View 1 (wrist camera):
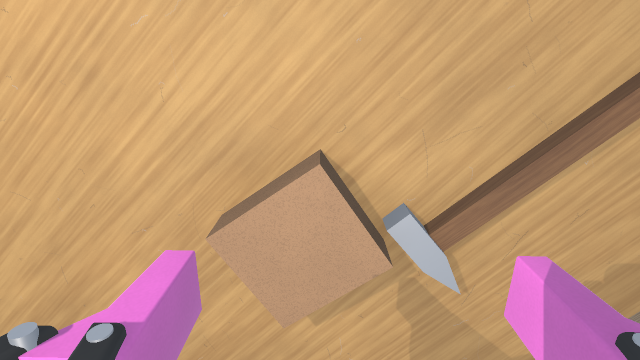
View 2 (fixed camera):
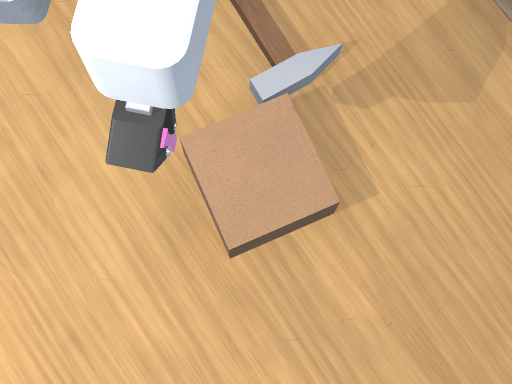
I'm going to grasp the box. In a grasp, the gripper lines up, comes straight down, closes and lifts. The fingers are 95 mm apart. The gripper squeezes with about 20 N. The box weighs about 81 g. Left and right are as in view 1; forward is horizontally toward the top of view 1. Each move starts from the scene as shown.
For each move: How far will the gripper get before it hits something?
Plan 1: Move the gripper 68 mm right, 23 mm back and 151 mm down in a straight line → About 127 mm
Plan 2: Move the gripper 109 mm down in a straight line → All the way
